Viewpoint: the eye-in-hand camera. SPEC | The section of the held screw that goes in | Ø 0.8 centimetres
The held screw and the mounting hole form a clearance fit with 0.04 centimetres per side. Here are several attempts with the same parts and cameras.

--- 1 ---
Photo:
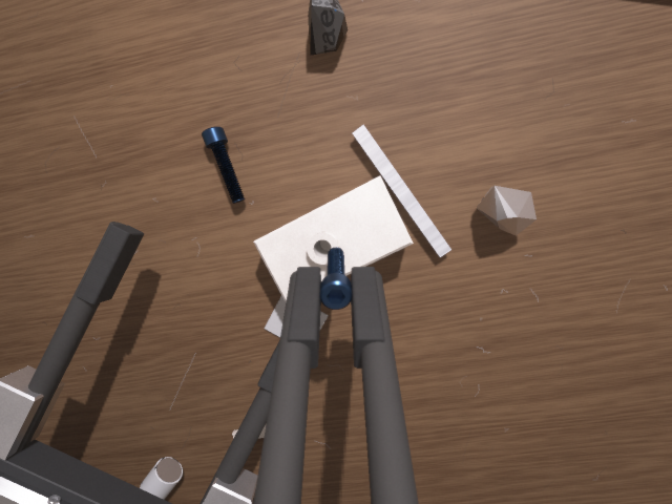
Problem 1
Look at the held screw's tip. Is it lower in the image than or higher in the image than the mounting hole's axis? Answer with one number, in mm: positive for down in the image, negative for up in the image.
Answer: 2.4

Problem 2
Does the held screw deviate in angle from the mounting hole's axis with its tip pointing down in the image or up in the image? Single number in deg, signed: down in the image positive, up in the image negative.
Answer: -14.1

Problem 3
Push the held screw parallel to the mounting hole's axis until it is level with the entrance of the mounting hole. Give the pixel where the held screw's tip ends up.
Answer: (336, 253)

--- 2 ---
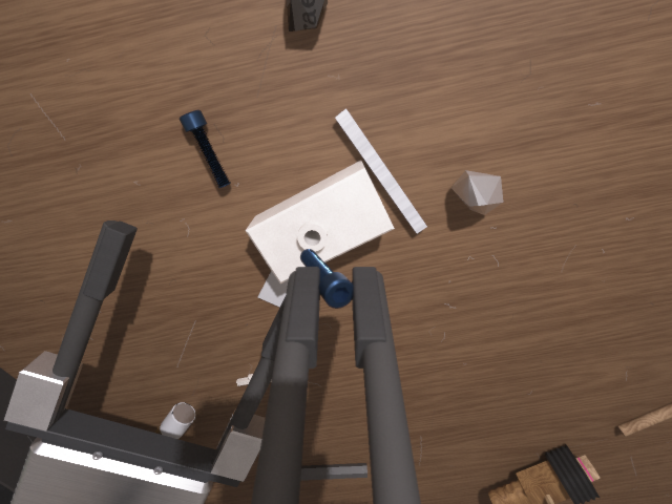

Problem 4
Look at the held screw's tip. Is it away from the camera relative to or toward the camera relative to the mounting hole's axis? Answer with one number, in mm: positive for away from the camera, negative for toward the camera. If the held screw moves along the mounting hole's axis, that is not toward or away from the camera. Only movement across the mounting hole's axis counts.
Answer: 1.9

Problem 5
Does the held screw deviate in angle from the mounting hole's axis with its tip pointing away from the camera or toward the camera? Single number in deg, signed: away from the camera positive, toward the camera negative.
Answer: 4.9

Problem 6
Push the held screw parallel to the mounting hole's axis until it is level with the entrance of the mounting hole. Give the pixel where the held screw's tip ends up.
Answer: (310, 241)

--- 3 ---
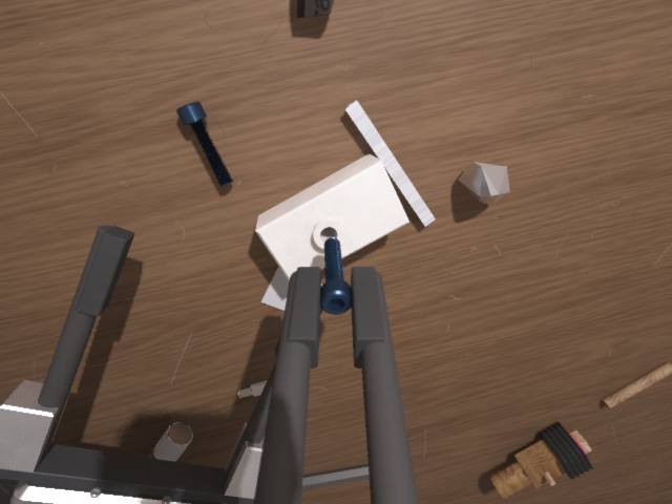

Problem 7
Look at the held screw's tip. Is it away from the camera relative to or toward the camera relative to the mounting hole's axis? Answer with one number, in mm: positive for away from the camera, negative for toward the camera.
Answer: 0.3

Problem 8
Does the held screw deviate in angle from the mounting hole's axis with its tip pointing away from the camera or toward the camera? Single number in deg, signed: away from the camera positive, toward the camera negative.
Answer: -10.9

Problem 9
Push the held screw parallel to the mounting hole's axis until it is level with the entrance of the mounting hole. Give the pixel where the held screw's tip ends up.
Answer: (329, 235)

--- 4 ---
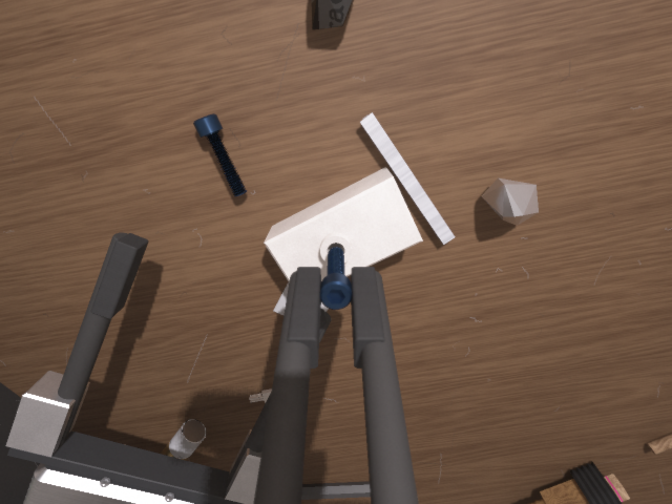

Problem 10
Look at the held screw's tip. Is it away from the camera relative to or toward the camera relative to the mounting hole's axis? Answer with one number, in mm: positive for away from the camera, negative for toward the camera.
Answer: 0.0

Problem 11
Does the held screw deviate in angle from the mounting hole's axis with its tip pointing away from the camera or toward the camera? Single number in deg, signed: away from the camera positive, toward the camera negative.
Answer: 0.0

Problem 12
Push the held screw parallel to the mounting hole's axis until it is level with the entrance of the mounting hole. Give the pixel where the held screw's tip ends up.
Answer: (336, 251)

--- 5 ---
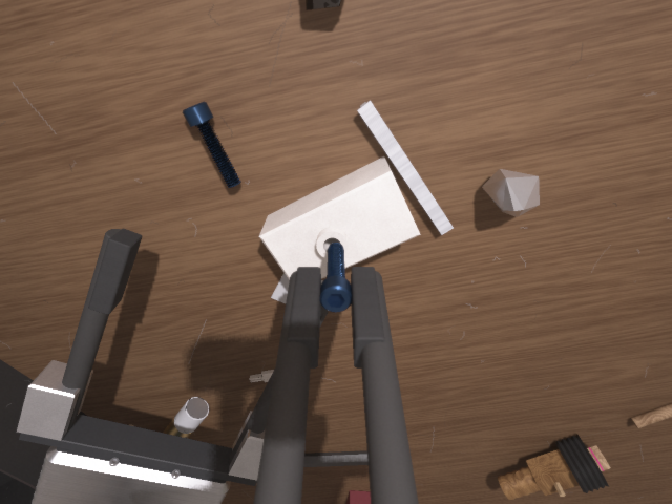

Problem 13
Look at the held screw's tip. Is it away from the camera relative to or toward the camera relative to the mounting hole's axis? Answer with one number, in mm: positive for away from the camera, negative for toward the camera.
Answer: 0.0

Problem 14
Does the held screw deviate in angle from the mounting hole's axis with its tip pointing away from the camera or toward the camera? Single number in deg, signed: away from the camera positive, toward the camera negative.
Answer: 0.0

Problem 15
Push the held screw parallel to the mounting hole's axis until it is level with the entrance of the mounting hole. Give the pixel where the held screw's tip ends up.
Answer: (336, 245)

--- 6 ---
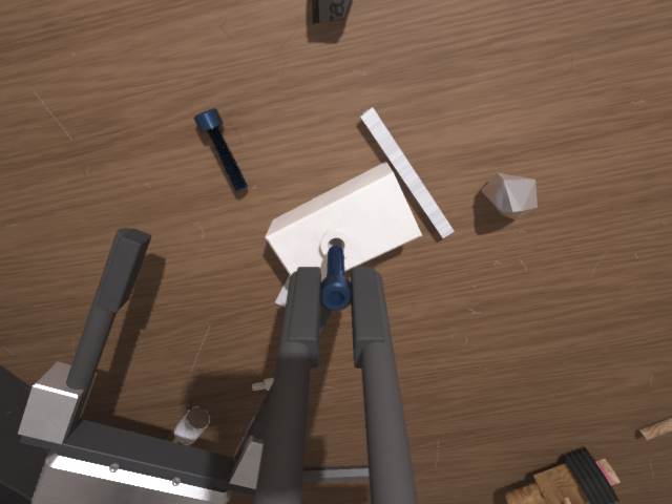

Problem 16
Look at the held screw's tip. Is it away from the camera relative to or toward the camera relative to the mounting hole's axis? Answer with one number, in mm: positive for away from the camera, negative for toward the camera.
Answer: 0.1

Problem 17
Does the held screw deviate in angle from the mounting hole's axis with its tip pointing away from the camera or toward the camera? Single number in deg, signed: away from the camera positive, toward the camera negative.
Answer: 0.0

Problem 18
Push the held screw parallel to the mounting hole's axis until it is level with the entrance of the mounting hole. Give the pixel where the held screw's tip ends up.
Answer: (335, 246)

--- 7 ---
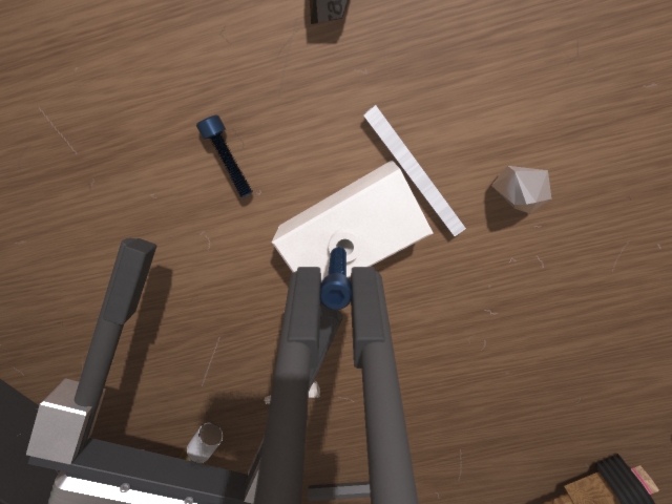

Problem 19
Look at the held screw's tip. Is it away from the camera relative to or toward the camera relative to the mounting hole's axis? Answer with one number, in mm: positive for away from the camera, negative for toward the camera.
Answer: 2.5

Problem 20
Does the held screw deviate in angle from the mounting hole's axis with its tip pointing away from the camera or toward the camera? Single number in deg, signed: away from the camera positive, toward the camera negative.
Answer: -0.1

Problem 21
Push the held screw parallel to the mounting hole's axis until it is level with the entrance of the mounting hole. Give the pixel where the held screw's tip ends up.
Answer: (338, 252)

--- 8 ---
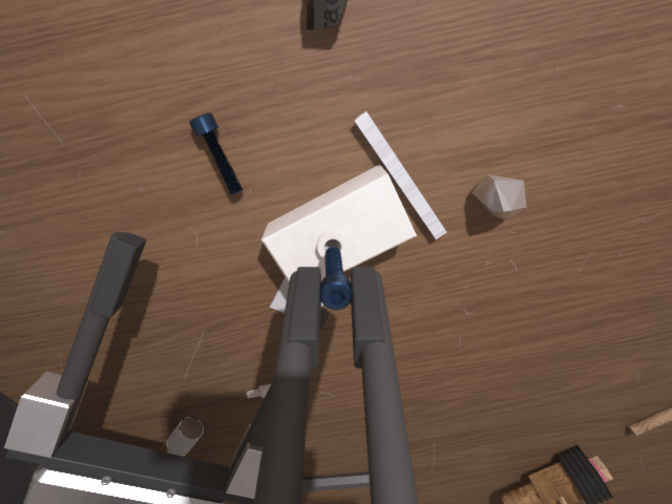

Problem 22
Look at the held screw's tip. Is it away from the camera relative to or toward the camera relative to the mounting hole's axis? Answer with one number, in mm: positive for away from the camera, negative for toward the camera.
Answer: -0.1

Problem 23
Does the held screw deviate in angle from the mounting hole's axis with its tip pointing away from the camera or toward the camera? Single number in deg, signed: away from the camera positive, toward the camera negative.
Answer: 0.0

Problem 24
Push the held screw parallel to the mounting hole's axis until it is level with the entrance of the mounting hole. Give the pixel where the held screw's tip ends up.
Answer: (332, 246)
